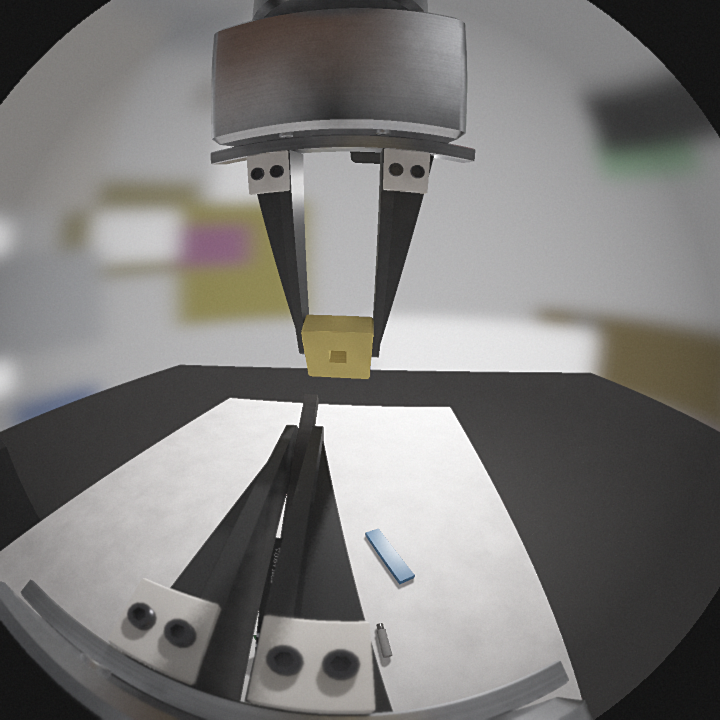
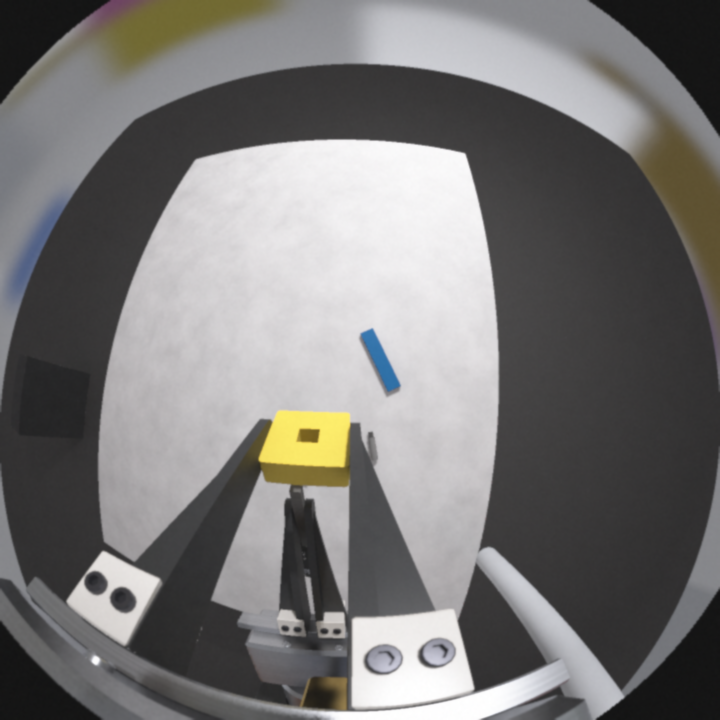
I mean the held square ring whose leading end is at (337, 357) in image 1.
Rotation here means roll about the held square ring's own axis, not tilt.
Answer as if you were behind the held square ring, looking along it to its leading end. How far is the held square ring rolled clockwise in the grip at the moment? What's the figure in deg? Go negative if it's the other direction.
0.0

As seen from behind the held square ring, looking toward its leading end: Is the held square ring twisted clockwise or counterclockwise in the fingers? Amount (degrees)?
0.0°
